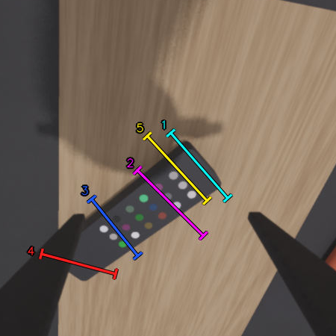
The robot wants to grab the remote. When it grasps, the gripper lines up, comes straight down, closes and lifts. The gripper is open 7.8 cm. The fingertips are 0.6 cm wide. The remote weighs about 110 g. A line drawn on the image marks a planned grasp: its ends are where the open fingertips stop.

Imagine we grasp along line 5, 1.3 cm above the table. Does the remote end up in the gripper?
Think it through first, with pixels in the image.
Open fingertips: (147, 136) and (207, 200)
Way in: clear.
The fingers overlap it by 0.5 cm from their tips.
Width at the pads: 4.5 cm
Once gripped, the pads press on it about 5° from head-on.
Weight: about 110 g
Center of mass: (129, 218), 6.5 cm horizontally from the middle of where it's gripped
The pads can hold that.
Answer: Yes.
